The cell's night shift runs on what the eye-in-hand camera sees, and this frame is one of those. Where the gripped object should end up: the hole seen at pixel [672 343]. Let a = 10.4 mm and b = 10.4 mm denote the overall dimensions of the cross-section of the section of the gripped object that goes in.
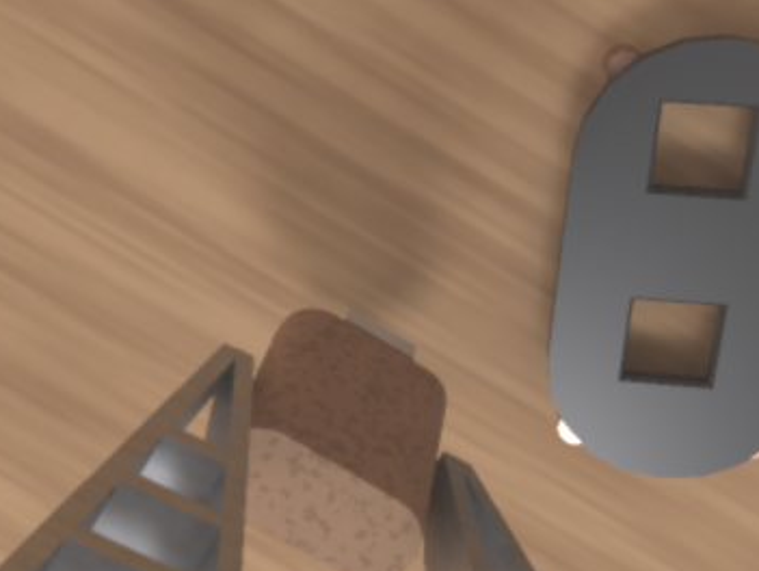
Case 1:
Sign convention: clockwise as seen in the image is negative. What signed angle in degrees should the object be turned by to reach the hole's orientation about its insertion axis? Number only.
26
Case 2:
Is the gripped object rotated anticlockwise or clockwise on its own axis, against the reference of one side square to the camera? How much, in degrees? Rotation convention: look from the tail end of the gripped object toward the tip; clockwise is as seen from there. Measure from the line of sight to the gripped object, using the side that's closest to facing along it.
Clockwise, 14°
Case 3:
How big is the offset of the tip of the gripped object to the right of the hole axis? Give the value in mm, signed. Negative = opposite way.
-40.9
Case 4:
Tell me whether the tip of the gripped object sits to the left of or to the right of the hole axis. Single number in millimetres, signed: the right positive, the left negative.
-40.9
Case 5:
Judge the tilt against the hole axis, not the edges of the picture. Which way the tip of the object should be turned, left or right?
It should be turned to the left.
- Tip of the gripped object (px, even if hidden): (364, 354)
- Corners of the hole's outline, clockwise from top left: (634, 300), (723, 307), (709, 385), (622, 377)
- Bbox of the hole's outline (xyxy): [622, 300, 723, 385]
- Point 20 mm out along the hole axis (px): (698, 417)
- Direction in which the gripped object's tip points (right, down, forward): [0.20, -0.36, 0.91]
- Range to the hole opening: 19.1 cm
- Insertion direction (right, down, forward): [0.11, -0.37, 0.92]
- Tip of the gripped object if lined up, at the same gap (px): (675, 353)
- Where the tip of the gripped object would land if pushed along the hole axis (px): (366, 344)
